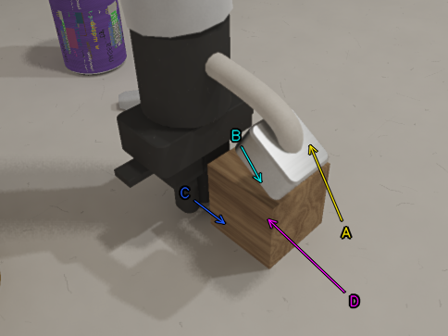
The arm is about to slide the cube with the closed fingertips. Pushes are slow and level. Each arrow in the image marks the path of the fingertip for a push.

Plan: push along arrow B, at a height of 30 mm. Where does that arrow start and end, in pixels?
From (241, 146) to (260, 181)

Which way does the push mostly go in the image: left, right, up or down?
down

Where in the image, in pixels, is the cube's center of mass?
(267, 195)

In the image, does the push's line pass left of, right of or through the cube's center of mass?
Through it

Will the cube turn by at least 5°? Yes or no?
No
